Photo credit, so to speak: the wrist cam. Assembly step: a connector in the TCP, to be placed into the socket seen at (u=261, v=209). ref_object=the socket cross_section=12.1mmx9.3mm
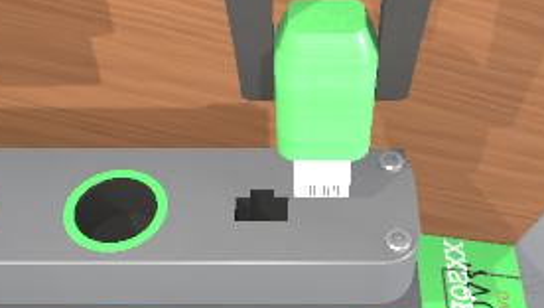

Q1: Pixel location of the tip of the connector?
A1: (321, 184)
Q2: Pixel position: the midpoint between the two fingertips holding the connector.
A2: (324, 94)
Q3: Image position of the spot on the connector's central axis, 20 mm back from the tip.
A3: (323, 120)
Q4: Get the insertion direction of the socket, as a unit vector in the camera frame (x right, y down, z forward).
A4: [0.00, 0.62, 0.79]
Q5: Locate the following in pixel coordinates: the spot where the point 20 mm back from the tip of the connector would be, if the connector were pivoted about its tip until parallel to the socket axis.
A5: (323, 120)
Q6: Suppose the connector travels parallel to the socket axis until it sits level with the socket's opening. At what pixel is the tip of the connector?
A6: (320, 210)
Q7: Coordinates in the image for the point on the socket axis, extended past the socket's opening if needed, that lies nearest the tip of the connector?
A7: (259, 183)
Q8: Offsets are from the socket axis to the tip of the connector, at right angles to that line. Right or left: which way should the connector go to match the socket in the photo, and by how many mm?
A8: Left, 13.4 mm
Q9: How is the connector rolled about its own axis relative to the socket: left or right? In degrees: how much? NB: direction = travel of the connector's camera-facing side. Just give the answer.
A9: 0 degrees
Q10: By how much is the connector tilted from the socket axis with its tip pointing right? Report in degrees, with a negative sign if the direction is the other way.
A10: 0
